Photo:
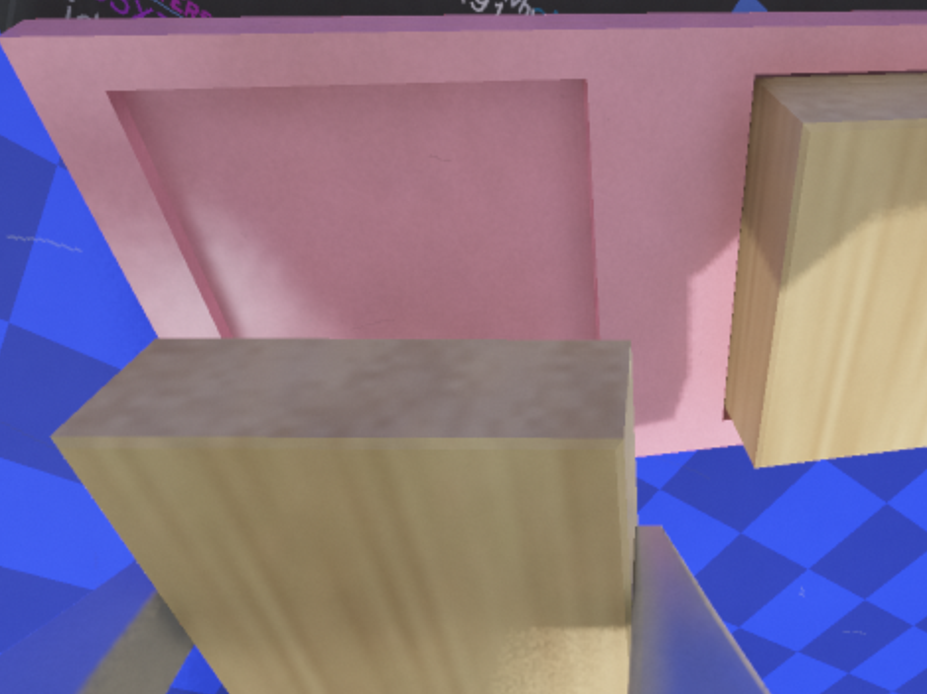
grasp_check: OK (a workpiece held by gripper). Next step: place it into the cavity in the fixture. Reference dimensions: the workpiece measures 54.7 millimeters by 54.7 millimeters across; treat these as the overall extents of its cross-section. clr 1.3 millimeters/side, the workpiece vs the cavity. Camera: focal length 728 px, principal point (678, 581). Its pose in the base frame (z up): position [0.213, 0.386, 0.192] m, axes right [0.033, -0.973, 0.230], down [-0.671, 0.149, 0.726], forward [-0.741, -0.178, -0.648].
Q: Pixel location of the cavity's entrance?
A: (413, 302)
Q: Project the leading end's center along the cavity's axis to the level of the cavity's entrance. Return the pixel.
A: (442, 393)
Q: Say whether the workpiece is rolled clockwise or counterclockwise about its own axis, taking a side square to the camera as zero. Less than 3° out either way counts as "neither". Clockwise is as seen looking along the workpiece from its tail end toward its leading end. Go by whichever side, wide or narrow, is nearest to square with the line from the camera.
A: Counterclockwise
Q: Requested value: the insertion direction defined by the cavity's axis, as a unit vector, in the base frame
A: [0.00, 0.00, -1.00]
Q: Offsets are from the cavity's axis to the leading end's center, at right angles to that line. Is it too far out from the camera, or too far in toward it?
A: Too far out from the camera, 16 mm.
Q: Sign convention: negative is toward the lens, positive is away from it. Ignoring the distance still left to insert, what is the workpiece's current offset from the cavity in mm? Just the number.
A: 16
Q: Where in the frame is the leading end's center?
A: (446, 517)
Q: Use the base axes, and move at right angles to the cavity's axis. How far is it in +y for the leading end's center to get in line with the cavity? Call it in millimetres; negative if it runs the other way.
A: 1
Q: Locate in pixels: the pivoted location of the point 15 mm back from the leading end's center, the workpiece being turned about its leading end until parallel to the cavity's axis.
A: (449, 594)
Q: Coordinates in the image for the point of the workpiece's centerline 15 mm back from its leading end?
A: (421, 592)
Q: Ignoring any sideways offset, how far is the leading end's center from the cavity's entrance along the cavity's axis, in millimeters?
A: 32 mm
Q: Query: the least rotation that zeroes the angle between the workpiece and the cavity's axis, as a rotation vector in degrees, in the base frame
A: [13, -3, 0]
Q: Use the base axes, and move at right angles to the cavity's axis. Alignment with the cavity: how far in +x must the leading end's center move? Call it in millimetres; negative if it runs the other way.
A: 16
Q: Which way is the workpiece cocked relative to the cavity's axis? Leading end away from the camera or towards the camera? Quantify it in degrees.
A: 0.7° away
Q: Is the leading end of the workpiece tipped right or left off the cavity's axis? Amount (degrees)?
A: 13.2° right
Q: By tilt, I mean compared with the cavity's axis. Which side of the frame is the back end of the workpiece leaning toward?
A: Left
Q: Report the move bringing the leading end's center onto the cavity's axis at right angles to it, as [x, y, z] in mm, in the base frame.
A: [16.3, 1.0, 0.0]
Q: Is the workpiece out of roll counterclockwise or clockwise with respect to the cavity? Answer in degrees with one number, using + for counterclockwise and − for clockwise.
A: 0.9
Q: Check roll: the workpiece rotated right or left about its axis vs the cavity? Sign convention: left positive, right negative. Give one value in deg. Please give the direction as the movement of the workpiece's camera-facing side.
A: 0.9
